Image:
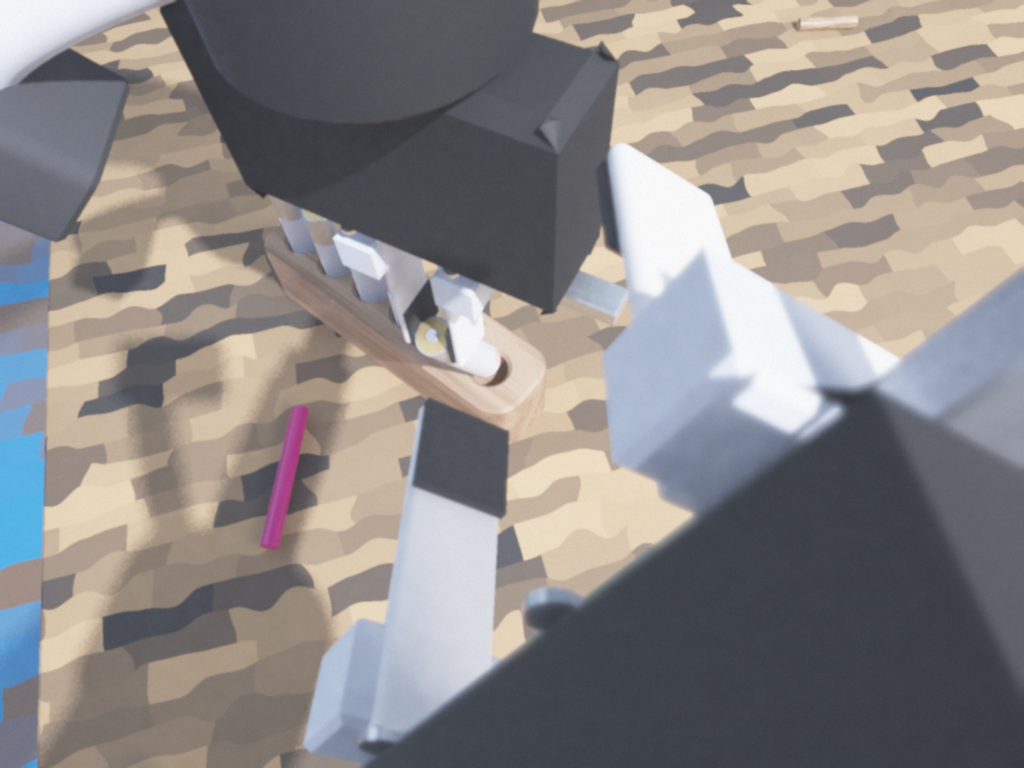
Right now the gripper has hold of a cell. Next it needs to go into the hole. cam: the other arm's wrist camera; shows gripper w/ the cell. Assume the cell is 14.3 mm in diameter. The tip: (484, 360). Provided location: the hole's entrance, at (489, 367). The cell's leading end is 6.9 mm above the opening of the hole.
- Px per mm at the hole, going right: 2.4
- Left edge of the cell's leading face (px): (468, 363)

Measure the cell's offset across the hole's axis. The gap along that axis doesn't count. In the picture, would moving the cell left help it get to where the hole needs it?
No
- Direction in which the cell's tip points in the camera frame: [0.32, 0.13, 0.94]
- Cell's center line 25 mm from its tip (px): (460, 349)
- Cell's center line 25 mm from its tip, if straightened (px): (480, 326)

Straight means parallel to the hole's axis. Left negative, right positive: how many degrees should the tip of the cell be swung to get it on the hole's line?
-20°

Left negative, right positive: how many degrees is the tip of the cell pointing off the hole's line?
20°

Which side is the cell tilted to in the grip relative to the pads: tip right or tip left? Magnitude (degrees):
6° right

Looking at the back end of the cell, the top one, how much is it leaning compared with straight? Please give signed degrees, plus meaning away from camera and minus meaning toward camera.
-19°

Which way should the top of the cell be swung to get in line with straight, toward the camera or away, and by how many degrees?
Away from the camera, 19°
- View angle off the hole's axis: 31°
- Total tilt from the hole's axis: 27°
